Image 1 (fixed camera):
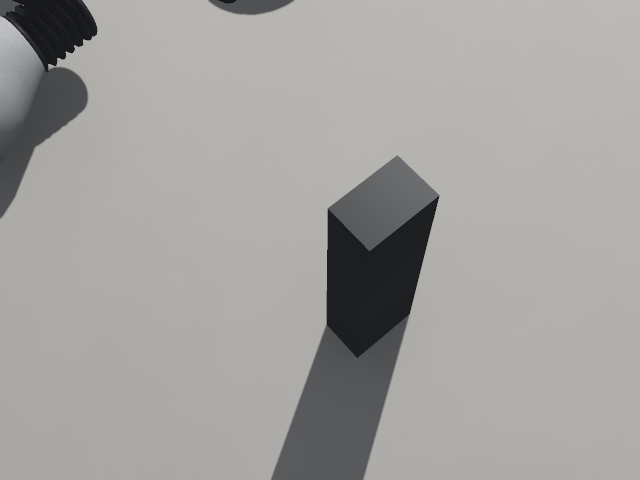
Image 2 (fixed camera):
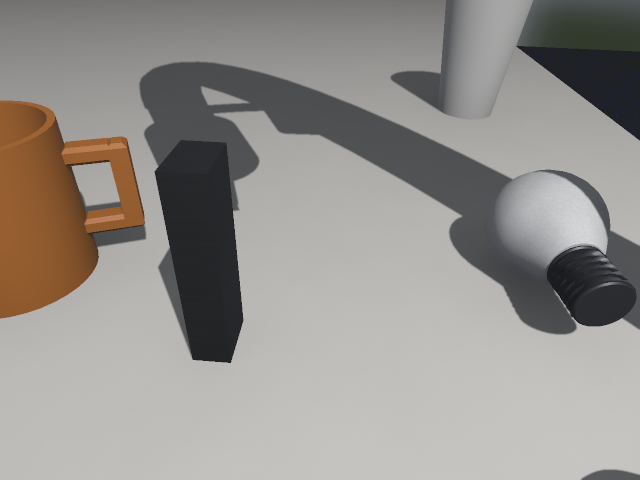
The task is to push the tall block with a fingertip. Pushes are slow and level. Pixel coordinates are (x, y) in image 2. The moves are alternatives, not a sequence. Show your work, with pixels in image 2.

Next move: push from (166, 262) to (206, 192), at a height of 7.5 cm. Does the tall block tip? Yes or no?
Center of mass: (207, 260)
The push is 7.5 cm up, and the edge of the base is 1.3 cm past the center of mass.
Tipping takes table friction over about 0.2, and most tables have more.
Answer: Yes

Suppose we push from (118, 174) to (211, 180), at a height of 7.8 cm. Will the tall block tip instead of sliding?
Center of mass: (207, 260)
The push is 7.8 cm up, and the edge of the base is 0.9 cm past the center of mass.
Tipping takes table friction over about 0.1, and most tables have more.
Answer: Yes
